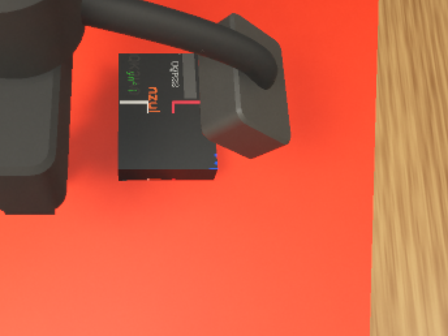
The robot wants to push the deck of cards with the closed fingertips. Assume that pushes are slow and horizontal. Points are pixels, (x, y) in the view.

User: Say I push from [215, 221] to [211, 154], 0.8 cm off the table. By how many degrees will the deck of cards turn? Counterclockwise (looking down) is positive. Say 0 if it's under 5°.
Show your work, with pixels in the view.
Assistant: In the view, it goes mostly up.
The center of mass is at [165, 115].
The push's line passes right of the center of mass.
Pushing up, right of the center of mass, turns it counterclockwise.
Answer: 18
